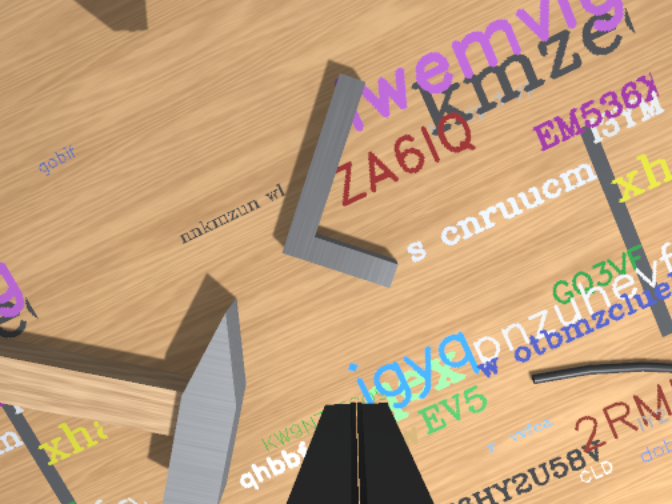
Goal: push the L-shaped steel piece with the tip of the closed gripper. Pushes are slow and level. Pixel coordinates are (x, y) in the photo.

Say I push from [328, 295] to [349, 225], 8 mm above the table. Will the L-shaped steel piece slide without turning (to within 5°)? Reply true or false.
false
